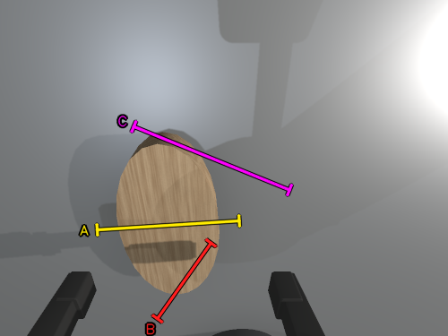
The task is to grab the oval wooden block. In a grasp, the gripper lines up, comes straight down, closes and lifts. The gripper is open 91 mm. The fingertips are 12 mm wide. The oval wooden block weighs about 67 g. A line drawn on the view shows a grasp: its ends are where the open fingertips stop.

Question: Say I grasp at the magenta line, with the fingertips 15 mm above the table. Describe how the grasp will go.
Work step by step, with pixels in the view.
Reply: Open fingertips: (133, 126) and (289, 189)
Way in: clear.
The fingers overlap it by 7 mm from their tips.
They meet a corner or a slope.
That's too steep for friction to hold.
Answer: It slips out as the fingers close.
